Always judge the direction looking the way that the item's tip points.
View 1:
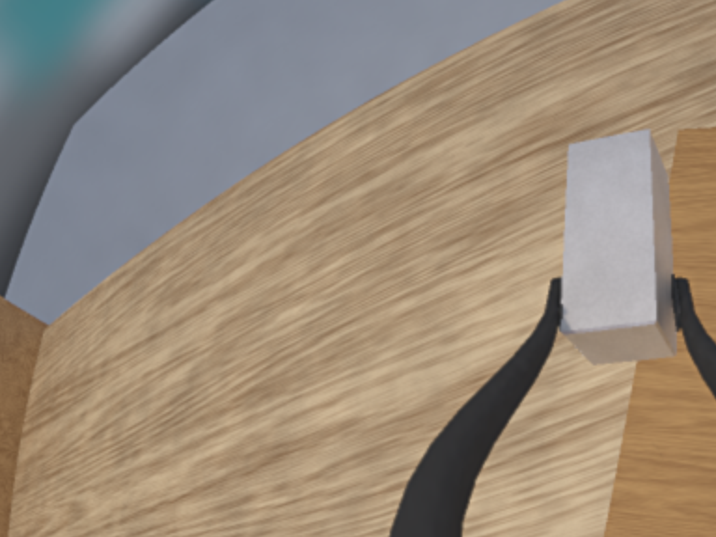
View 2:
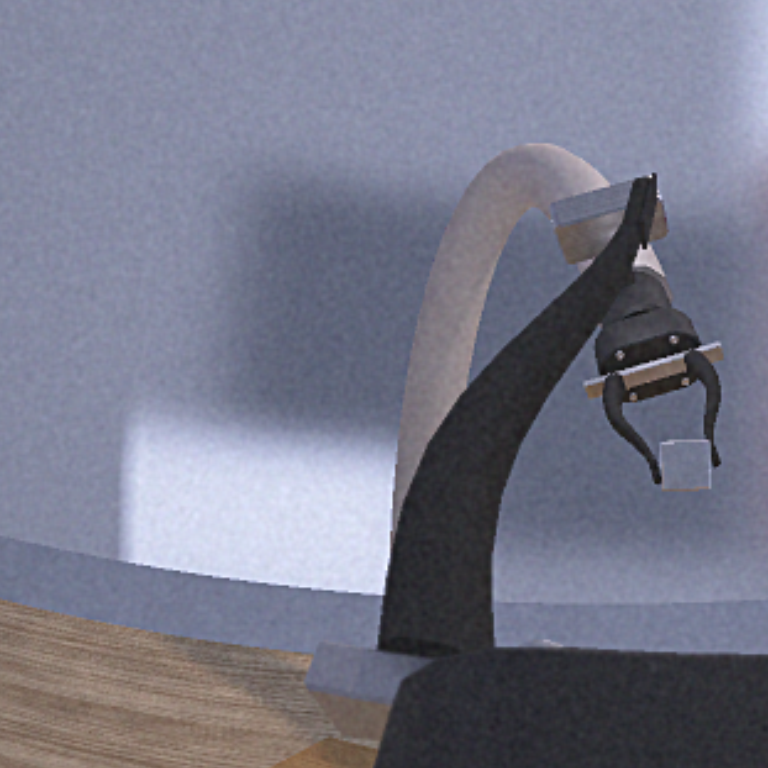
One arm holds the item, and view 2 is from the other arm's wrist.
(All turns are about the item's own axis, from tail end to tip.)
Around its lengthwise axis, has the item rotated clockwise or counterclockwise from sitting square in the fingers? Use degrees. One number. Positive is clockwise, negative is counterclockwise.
-16

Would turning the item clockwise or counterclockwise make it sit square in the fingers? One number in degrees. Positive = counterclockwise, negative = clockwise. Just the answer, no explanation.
-16
